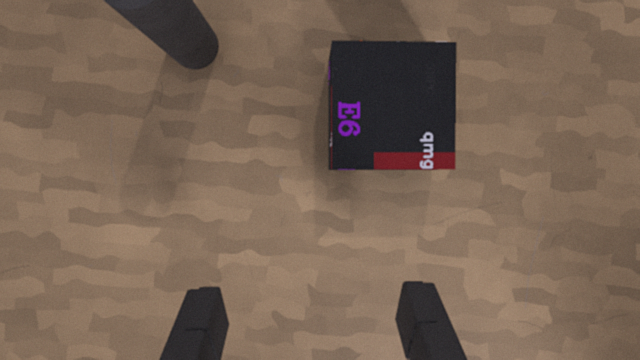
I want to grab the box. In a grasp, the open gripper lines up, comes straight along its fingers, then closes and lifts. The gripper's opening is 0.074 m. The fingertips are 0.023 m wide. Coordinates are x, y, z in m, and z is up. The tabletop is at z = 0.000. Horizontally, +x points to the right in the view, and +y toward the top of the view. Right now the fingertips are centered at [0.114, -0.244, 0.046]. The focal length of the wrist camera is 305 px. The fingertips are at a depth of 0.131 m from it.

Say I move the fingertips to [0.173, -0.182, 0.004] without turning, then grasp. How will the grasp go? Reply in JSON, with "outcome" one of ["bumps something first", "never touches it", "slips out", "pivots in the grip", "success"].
{"outcome": "bumps something first"}

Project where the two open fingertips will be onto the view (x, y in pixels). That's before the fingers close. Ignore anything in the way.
[352, 162] and [482, 160]

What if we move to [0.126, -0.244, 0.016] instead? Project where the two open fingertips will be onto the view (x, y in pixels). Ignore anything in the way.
[265, 281] and [405, 277]
